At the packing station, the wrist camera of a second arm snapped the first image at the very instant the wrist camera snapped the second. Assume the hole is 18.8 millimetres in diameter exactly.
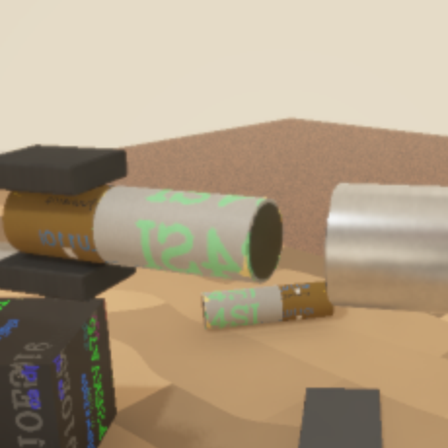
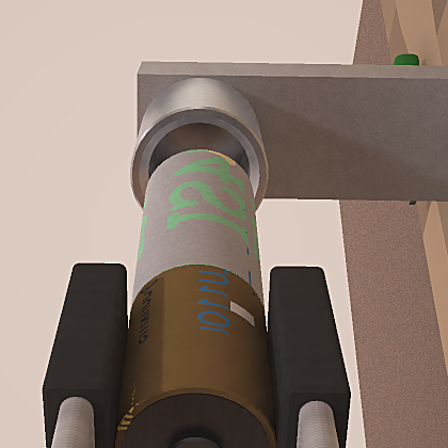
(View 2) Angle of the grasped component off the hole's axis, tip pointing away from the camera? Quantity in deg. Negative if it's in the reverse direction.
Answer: -9.2

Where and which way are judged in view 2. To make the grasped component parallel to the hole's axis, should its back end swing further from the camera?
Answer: no

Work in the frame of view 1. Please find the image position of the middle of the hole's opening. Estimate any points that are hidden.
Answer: (336, 244)

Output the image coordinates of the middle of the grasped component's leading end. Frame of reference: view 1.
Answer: (266, 241)

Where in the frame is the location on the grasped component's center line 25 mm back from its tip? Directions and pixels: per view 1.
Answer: (166, 230)

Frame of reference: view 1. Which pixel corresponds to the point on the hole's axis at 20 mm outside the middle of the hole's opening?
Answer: (244, 239)

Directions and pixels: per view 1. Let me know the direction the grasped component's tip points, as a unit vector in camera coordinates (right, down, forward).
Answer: [0.91, 0.09, -0.40]

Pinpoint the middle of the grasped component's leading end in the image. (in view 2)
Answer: (199, 198)

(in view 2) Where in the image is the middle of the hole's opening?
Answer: (199, 175)

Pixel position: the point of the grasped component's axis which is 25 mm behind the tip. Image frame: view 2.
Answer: (198, 273)

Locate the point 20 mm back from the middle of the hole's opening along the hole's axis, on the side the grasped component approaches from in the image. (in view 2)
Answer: (198, 207)

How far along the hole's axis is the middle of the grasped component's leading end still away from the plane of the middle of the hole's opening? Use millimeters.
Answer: 15.1 mm

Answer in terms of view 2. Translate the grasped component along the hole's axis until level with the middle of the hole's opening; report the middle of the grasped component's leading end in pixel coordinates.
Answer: (199, 175)

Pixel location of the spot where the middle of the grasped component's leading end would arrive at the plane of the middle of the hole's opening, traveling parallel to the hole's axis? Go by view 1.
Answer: (336, 245)
